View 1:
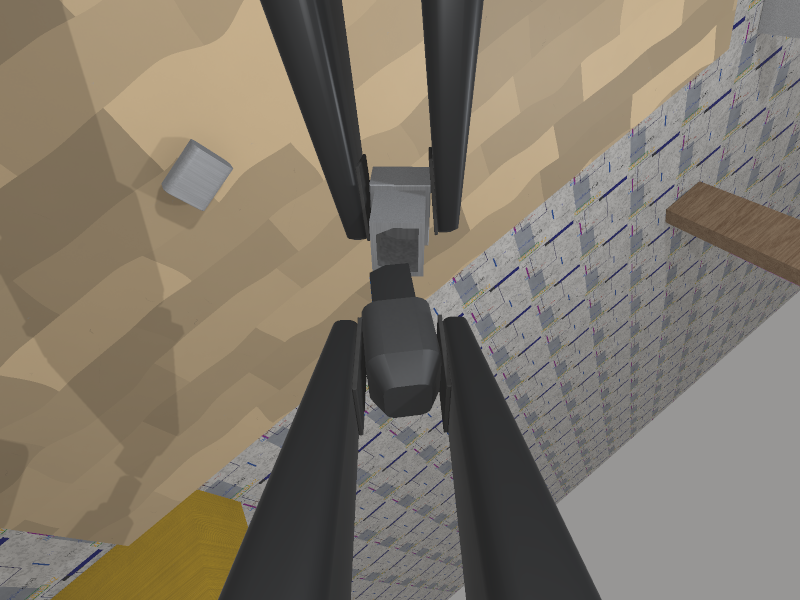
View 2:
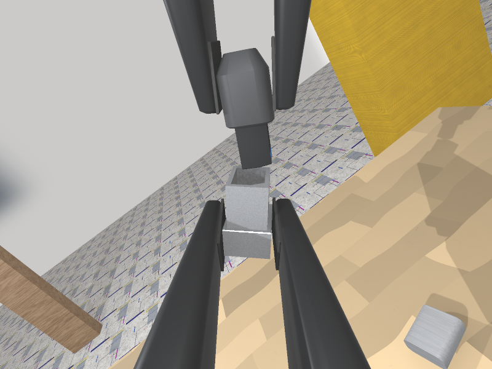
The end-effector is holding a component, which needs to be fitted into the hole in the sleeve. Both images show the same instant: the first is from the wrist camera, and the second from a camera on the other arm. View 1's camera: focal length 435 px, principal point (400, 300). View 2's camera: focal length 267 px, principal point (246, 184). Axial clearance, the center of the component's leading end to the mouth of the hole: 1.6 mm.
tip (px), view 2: (257, 161)
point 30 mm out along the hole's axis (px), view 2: (249, 84)
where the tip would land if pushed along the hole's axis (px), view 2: (257, 165)
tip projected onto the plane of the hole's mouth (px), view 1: (390, 279)

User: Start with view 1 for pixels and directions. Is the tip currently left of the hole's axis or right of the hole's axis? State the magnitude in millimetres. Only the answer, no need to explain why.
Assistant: 1 mm left

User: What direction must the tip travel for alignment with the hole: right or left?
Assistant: right
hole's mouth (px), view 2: (249, 176)

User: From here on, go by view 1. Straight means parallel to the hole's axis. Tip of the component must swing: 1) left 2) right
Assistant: 2

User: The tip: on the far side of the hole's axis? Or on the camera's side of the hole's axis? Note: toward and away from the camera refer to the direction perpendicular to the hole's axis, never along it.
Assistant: far side
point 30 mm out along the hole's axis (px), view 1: (390, 336)
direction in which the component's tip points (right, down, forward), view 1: [-0.12, -0.70, 0.71]
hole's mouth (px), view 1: (397, 250)

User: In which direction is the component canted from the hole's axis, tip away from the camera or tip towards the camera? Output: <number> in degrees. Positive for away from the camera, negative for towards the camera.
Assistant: -1

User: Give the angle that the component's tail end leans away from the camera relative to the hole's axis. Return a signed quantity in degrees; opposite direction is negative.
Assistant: 1
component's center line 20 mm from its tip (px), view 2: (249, 107)
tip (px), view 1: (389, 283)

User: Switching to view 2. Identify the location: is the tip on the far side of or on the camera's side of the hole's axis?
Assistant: far side

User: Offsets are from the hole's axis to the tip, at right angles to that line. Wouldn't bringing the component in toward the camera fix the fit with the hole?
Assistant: Yes

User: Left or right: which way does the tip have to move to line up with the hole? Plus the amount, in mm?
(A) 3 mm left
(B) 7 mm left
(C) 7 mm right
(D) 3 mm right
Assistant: A
